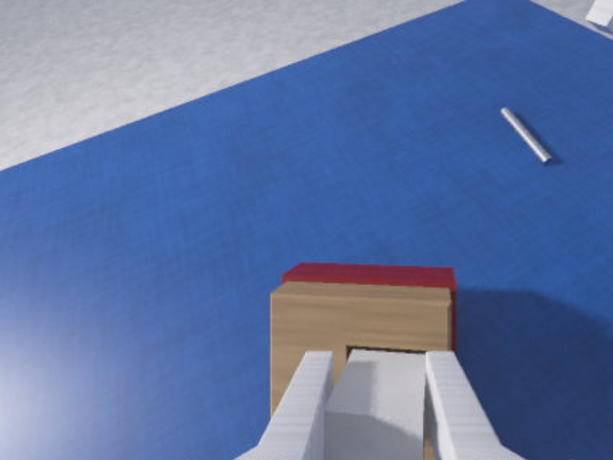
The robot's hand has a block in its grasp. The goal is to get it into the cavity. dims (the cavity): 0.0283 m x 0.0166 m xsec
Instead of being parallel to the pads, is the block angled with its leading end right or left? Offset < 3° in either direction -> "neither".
right

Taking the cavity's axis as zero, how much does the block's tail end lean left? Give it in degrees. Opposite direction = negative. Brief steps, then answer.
Leading end at (389, 371)
30 mm back along its center line: (374, 433)
If it were straight, that would be at (375, 433)
The difference has a component of 0.7 px left
At about 4.0 px/mm, that's 0.7 / 4.0 = 0.2 mm
Its tail end leans asin(0.2 / 30) = 0° that way
Answer: 0
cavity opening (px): (387, 372)

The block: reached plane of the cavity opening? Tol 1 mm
yes
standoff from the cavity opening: 0.2 mm
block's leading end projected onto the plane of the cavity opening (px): (389, 371)
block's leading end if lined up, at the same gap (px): (387, 373)
